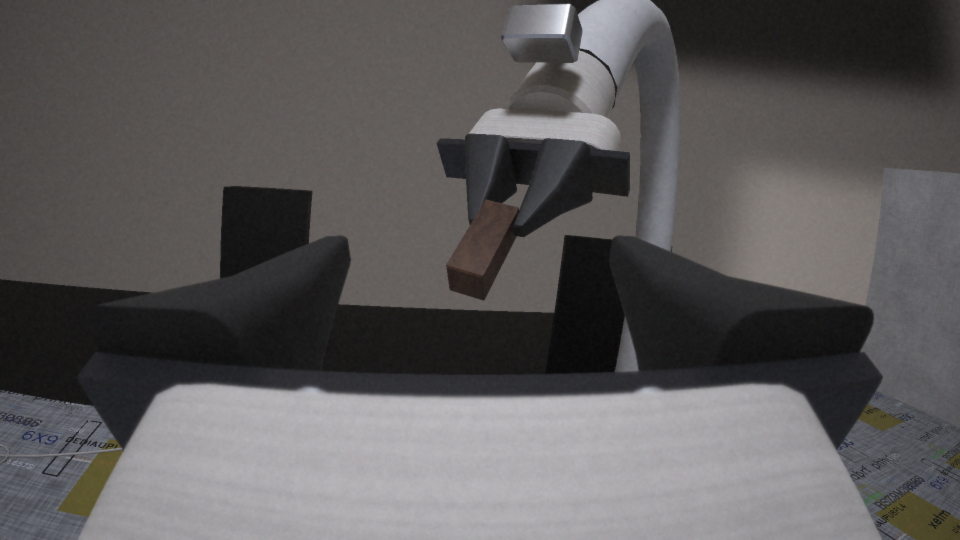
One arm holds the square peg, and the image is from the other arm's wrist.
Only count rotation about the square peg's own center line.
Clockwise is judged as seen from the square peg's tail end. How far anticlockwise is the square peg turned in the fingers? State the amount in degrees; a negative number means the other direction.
9
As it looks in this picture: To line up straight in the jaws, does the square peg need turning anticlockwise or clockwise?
anticlockwise
